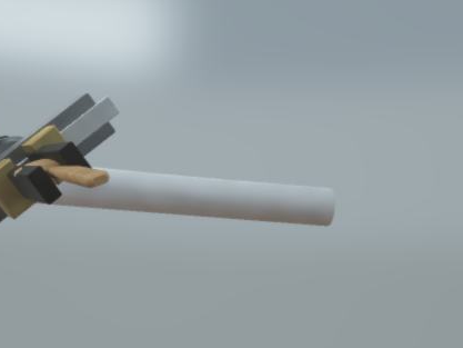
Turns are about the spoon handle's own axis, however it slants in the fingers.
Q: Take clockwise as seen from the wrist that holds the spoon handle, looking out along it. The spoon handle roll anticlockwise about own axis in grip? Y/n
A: Yes
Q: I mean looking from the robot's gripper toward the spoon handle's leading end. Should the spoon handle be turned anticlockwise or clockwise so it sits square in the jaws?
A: Clockwise
